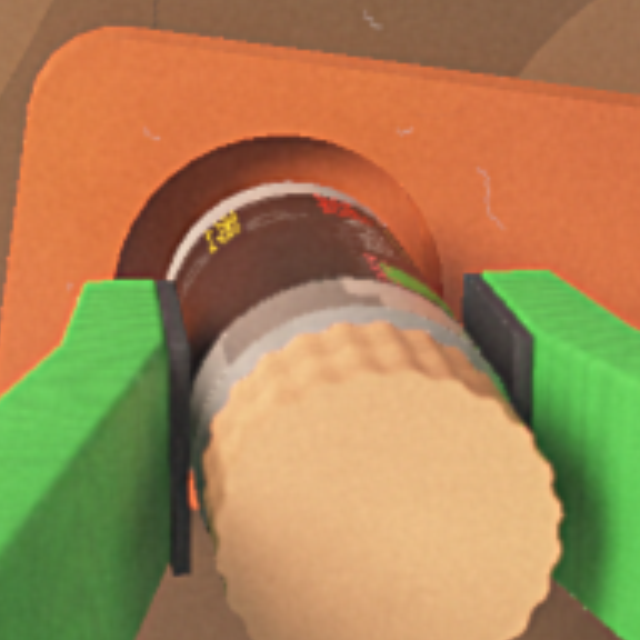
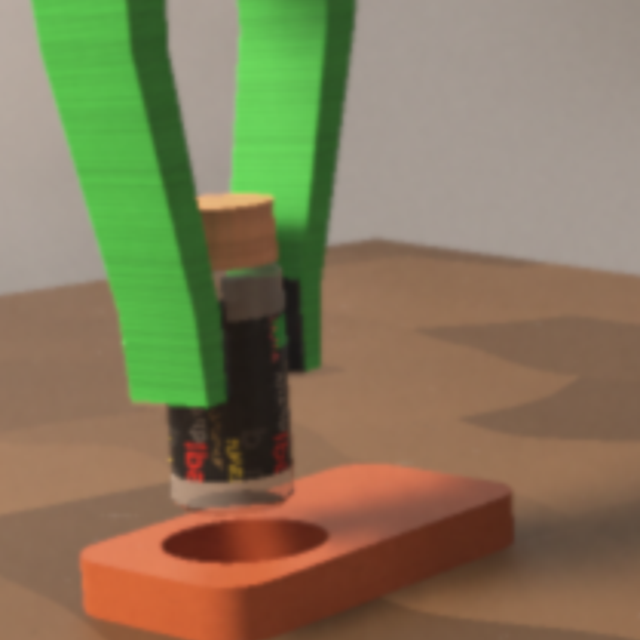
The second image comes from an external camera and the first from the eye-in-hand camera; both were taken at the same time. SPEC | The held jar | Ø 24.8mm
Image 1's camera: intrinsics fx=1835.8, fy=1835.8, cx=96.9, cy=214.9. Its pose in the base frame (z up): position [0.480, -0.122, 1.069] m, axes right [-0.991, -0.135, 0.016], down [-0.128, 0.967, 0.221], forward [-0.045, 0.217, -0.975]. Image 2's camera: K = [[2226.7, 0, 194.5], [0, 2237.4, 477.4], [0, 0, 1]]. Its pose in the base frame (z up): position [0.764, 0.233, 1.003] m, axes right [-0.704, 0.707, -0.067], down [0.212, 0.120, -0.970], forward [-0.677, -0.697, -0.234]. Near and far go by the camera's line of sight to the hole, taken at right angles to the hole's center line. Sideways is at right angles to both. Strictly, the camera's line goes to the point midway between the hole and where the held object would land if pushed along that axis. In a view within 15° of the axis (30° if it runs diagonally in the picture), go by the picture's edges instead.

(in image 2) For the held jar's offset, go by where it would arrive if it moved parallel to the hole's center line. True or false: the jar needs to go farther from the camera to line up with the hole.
False
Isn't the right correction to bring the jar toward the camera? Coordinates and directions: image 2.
Yes
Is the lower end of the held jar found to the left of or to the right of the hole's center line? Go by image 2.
Left
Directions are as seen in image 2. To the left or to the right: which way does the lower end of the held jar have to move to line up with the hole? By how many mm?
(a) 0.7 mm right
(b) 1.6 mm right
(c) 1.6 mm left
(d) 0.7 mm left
b
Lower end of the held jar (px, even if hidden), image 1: [286, 299]
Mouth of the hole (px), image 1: [277, 297]
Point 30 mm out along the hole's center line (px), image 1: [315, 387]
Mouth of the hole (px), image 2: [244, 540]
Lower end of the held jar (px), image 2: [234, 502]
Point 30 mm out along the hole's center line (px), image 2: [235, 395]
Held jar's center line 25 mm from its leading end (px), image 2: [226, 382]
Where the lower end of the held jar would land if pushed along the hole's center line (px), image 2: [237, 539]
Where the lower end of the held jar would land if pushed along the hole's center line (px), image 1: [277, 279]
